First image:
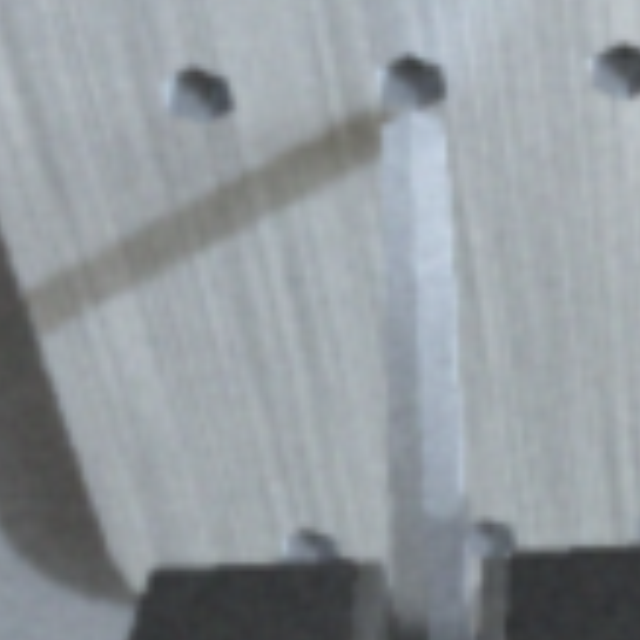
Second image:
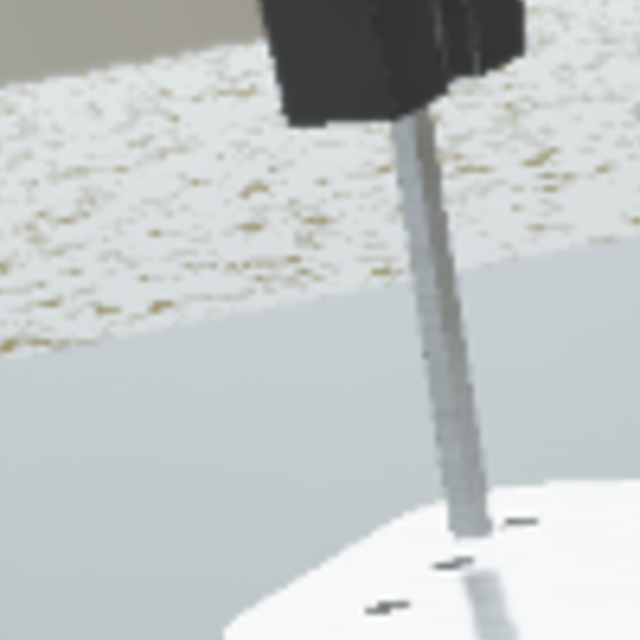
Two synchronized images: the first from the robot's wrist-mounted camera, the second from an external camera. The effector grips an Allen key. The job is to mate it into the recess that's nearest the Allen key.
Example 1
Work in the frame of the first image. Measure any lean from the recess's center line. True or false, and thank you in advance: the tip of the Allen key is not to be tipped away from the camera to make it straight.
True

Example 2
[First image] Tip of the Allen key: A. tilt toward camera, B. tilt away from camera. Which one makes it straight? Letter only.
A

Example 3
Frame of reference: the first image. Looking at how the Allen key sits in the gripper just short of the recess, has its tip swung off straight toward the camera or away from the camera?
Its tip has swung 3.5° away from the camera.

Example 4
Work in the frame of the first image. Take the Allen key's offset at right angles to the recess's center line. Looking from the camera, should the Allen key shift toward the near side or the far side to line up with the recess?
Near side

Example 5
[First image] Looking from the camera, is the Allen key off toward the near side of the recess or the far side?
Far side

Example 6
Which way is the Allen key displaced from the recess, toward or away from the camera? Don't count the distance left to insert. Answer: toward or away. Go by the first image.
away

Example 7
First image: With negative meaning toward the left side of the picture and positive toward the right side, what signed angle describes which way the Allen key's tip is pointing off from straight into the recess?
-4.2°

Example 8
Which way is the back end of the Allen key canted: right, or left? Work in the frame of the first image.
It's canted right.

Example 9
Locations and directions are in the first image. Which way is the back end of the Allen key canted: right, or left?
It's canted right.
